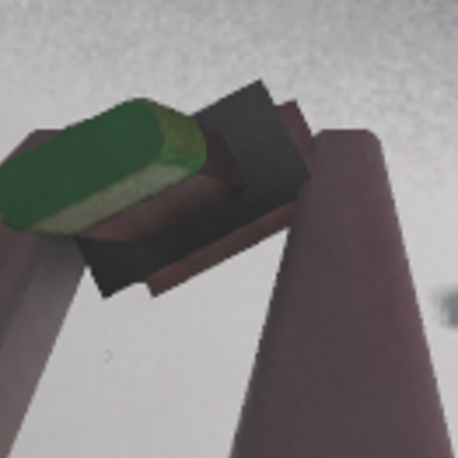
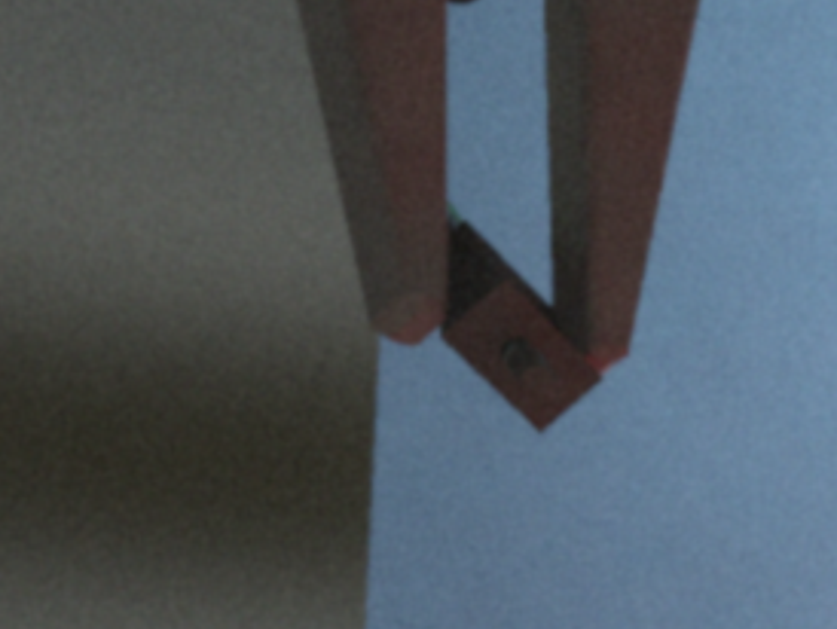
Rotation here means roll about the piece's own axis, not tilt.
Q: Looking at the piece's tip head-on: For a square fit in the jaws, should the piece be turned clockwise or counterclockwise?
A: counterclockwise

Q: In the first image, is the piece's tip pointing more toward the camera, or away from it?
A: away
